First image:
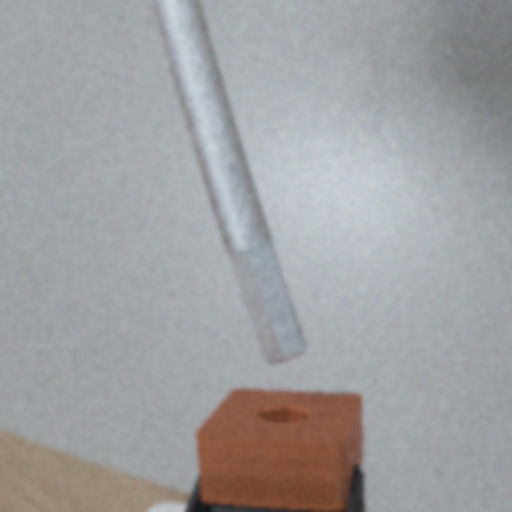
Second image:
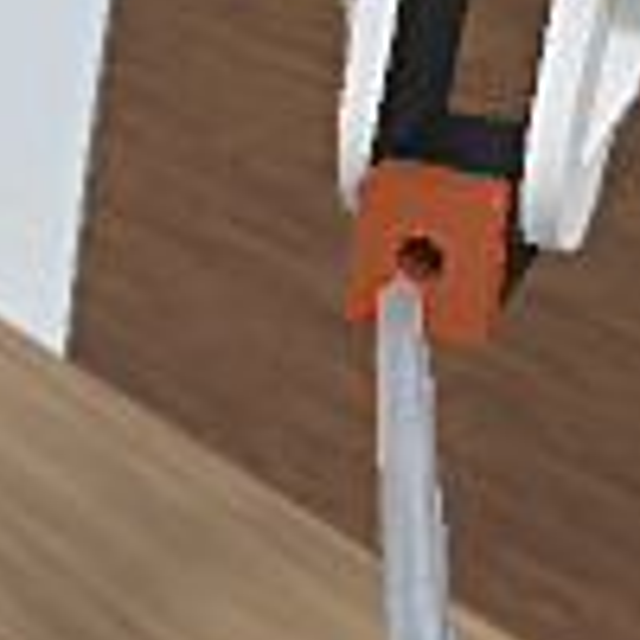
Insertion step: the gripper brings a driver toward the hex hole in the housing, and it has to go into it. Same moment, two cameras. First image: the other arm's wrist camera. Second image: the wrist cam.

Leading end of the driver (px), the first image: [287, 356]
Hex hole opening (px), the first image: [283, 413]
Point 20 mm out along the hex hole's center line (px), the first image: [276, 180]
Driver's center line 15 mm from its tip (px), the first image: [231, 190]
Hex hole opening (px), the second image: [418, 261]
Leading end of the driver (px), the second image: [399, 300]
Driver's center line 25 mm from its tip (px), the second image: [406, 438]
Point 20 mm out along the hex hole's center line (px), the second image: [346, 348]
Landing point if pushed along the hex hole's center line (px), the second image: [414, 282]
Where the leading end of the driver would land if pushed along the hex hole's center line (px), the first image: [289, 406]
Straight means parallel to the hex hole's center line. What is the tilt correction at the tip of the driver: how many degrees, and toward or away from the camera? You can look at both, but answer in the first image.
5° away from the camera
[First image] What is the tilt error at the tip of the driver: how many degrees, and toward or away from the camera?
5° toward the camera
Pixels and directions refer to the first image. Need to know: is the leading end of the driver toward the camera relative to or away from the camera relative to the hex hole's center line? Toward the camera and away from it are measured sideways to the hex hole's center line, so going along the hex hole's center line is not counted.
Away
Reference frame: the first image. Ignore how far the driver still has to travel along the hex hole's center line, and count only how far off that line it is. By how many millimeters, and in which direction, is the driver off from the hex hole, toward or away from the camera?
2 mm away from the camera
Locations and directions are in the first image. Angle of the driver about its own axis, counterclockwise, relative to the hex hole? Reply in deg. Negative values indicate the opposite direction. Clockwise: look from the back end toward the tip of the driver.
7
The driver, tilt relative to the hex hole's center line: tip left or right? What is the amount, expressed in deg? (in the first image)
Right, 17 degrees
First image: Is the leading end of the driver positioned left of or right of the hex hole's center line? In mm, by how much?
Right, 1 mm
